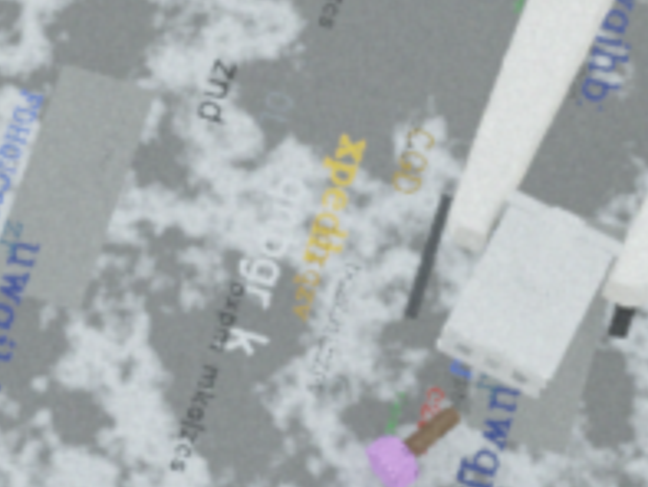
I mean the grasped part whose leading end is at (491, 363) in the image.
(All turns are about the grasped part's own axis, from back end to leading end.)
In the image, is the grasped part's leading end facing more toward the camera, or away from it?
toward

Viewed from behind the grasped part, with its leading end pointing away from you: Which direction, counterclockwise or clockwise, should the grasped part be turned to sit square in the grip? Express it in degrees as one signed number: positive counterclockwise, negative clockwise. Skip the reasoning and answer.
-10

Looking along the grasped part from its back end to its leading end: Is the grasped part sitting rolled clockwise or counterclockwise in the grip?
counterclockwise
